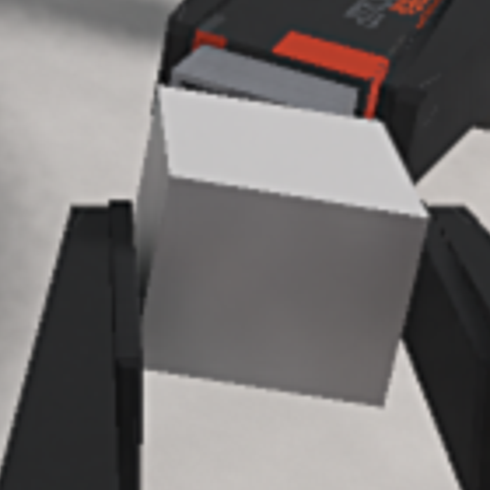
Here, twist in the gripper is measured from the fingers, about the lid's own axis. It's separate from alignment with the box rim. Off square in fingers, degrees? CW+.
+10°
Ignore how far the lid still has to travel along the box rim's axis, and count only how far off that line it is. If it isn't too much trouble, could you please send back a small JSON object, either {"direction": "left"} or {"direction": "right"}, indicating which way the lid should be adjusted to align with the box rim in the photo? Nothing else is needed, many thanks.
{"direction": "left"}
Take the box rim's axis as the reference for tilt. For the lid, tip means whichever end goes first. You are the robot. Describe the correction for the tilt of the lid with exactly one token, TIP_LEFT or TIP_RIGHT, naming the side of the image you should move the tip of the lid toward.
TIP_RIGHT
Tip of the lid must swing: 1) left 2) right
2
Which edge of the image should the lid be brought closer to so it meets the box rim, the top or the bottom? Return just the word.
bottom
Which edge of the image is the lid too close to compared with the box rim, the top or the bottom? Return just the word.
top
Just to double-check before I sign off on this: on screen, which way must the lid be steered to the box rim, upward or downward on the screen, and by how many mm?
Downward, 0.7 mm
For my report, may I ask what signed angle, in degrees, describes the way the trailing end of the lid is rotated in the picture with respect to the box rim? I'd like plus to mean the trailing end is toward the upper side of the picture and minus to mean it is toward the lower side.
-3°
